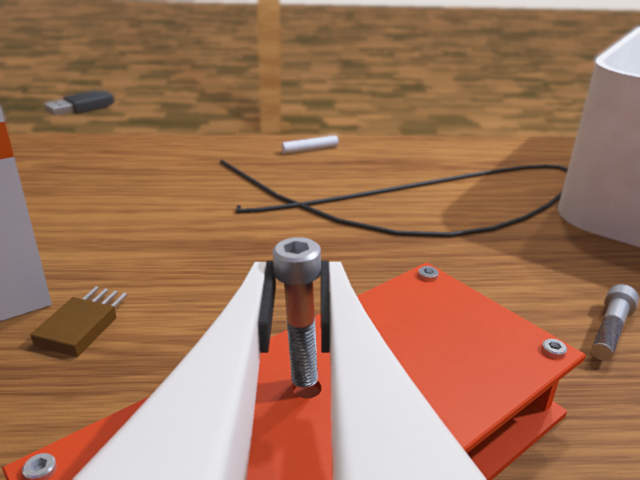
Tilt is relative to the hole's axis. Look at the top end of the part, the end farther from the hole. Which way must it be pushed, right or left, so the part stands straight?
Right
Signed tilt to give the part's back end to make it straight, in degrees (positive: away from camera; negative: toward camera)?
-2.3°
